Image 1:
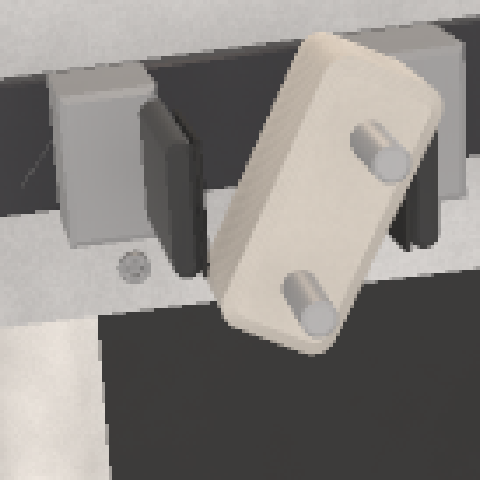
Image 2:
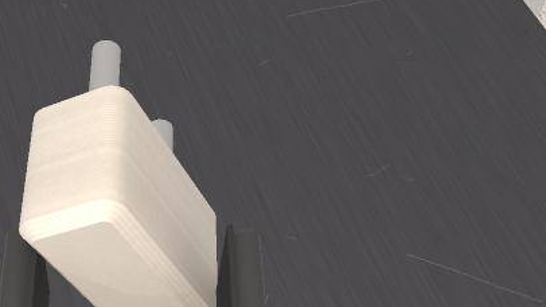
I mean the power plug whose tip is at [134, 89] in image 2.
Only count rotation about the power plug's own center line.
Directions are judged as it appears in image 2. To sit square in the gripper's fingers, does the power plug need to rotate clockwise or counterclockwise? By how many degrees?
28° clockwise
